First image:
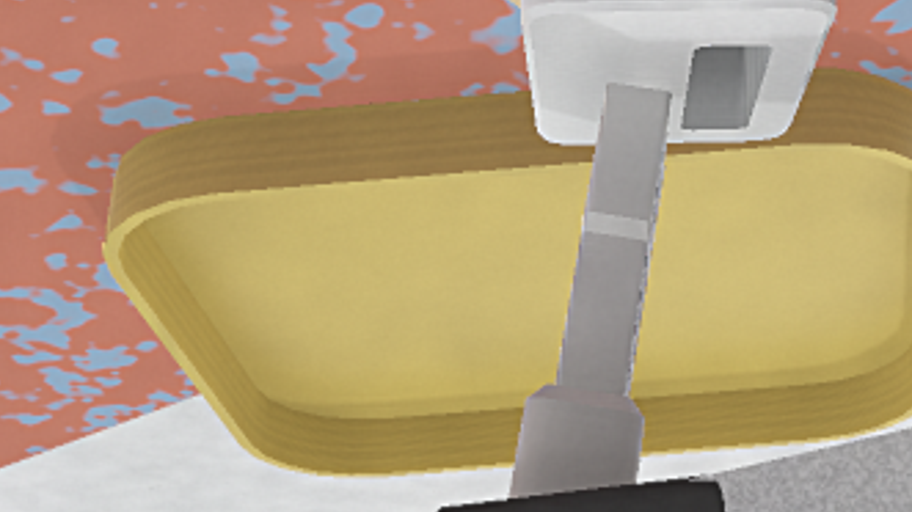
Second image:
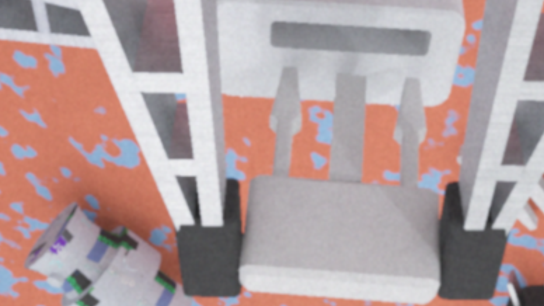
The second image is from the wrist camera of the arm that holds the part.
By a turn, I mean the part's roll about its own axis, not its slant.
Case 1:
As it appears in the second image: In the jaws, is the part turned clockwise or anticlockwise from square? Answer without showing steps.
Clockwise
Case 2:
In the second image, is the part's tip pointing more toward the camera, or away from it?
Away
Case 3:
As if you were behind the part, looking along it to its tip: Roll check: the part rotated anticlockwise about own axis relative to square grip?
No
